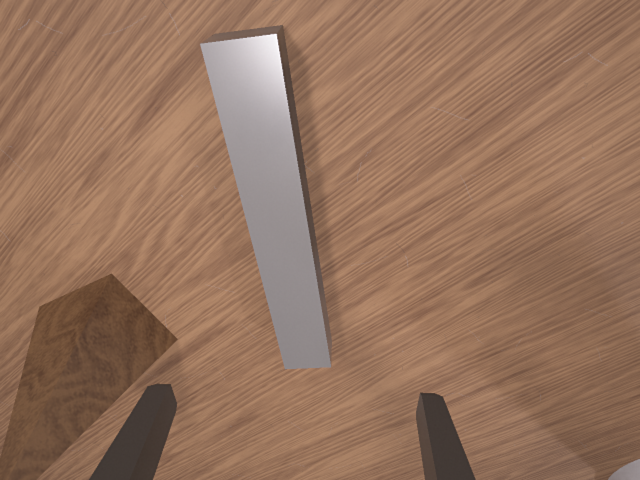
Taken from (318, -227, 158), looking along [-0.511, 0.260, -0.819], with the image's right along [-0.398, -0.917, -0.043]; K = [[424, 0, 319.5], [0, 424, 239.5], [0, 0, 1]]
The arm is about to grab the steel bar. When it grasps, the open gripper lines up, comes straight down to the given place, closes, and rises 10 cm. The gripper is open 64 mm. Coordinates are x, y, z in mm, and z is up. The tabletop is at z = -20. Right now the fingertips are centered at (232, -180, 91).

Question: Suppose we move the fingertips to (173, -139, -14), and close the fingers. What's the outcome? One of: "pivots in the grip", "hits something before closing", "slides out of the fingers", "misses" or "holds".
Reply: pivots in the grip

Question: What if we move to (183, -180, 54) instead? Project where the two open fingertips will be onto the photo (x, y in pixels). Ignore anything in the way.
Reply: (276, 385) and (439, 391)

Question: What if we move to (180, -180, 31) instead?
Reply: (285, 343) and (431, 348)

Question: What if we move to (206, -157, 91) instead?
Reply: (162, 457) and (369, 465)

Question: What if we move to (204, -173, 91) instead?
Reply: (208, 451) and (422, 460)

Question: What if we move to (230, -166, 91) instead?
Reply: (138, 408) and (371, 416)

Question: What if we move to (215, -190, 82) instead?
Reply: (246, 392) and (466, 400)

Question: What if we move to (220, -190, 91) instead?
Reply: (231, 411) and (468, 420)
